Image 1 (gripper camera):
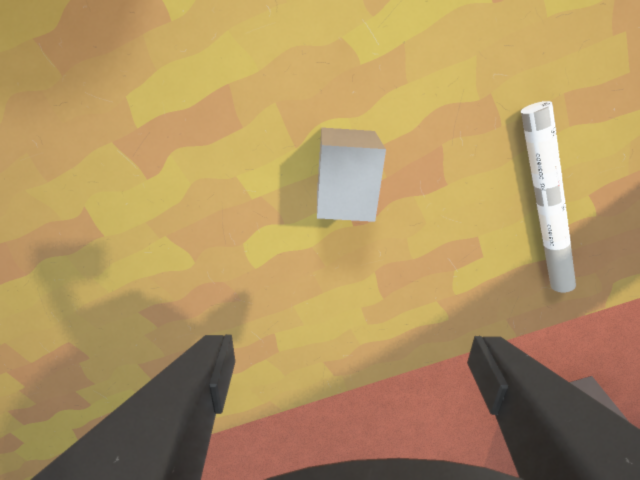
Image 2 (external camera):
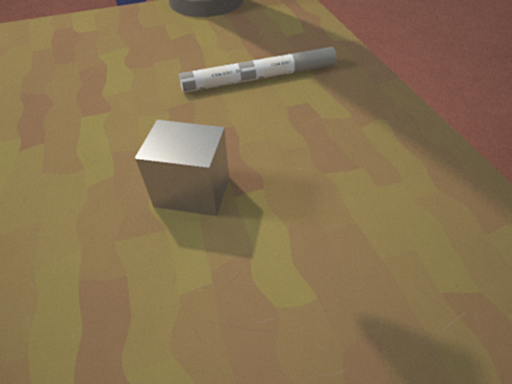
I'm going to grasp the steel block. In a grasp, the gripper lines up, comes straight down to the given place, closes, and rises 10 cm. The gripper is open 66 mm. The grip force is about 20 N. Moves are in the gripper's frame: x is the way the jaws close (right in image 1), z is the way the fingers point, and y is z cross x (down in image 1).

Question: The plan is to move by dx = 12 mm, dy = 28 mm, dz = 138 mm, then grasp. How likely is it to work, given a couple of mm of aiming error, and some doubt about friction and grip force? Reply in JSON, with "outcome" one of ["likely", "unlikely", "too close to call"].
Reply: {"outcome": "unlikely"}

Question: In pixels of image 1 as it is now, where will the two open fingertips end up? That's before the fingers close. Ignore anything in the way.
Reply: (300, 222) and (402, 223)

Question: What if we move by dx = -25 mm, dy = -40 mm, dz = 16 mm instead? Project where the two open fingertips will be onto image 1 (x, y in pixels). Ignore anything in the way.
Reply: (136, 192) and (384, 194)

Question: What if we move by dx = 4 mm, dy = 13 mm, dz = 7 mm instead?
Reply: (255, 362) and (466, 363)

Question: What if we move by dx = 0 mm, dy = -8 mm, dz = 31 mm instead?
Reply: (250, 264) and (441, 266)

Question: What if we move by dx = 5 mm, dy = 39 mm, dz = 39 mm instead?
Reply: (274, 348) and (430, 349)

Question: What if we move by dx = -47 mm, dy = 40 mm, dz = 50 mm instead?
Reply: (159, 331) and (307, 331)
